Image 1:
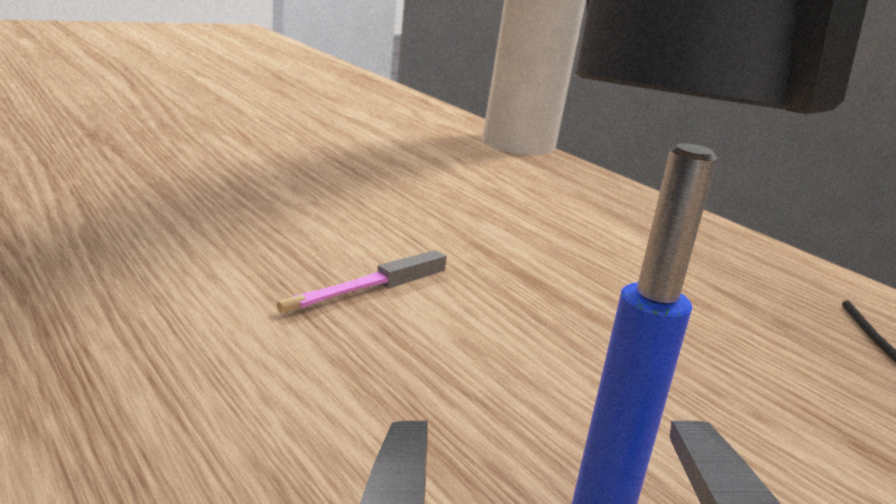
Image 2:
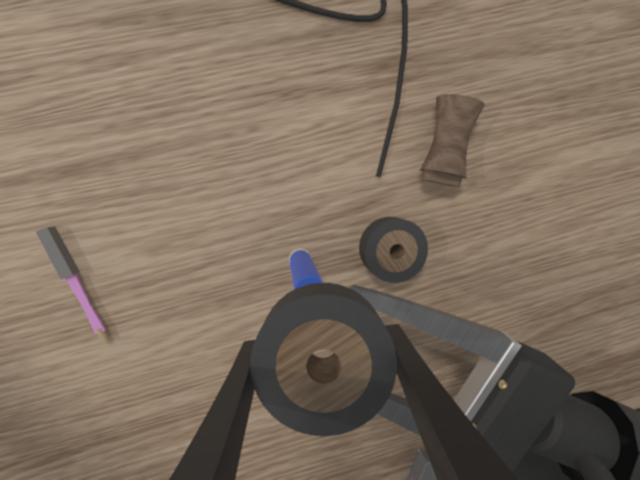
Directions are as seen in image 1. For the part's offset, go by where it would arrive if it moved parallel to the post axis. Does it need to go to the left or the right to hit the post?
right
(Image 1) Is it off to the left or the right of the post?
left
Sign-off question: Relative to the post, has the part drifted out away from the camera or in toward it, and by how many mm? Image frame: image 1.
In toward the camera, 3 mm
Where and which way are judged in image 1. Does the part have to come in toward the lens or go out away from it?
out
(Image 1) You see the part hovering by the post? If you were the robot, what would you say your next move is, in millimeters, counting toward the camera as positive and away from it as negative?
-3 mm
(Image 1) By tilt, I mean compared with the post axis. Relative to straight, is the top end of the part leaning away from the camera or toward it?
It leans 9 degrees away from the camera.
